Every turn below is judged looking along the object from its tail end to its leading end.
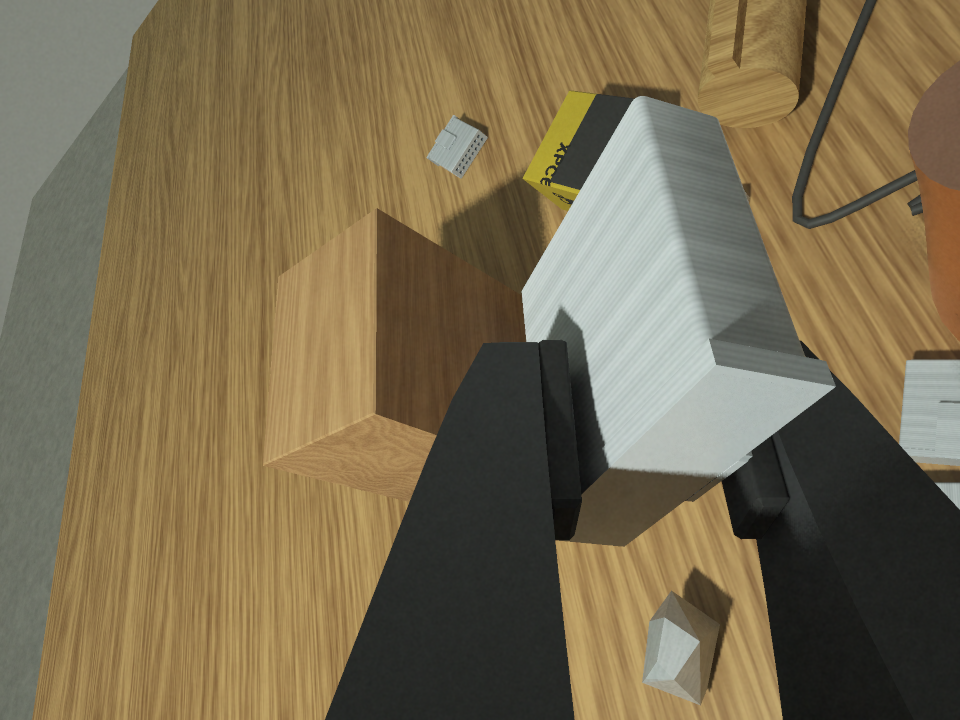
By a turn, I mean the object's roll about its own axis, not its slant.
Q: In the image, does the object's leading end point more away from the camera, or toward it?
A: away

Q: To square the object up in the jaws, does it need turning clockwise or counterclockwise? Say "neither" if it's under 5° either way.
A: counterclockwise

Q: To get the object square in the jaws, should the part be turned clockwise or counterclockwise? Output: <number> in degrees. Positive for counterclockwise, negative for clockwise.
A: 19
